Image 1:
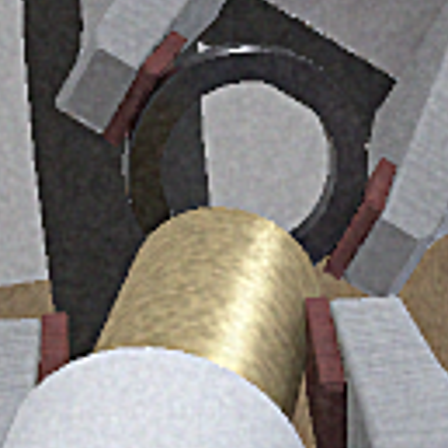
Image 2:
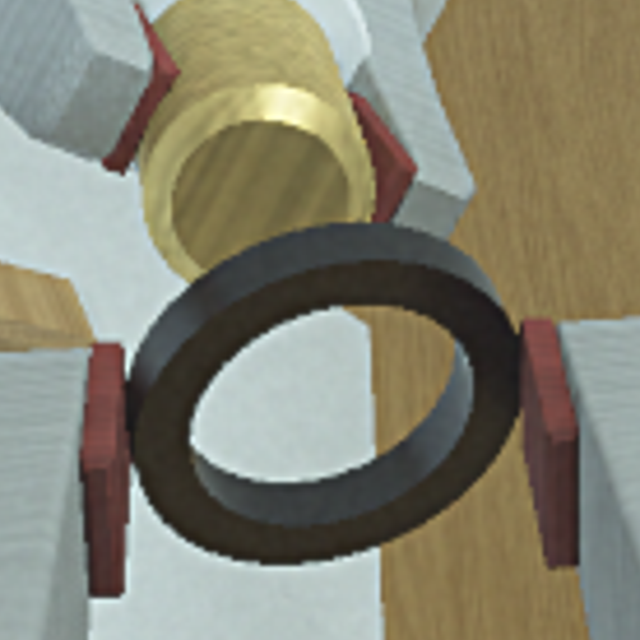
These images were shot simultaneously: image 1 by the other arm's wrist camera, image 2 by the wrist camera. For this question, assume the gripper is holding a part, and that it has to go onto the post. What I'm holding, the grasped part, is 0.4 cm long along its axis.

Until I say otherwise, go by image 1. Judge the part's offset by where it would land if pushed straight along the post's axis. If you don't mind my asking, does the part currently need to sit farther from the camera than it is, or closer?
closer
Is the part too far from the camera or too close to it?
Too far from the camera, by 1.6 mm.
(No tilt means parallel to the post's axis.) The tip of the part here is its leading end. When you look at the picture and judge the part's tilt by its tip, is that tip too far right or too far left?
The tip is too far right.
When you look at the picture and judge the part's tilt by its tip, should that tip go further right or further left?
The tip should go further left.
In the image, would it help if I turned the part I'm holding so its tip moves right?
No
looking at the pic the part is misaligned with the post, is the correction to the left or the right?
to the right
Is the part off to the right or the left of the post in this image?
The left
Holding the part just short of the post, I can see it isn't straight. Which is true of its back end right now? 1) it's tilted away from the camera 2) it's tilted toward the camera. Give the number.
1
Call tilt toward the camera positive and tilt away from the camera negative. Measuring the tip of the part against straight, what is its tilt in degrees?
+17°
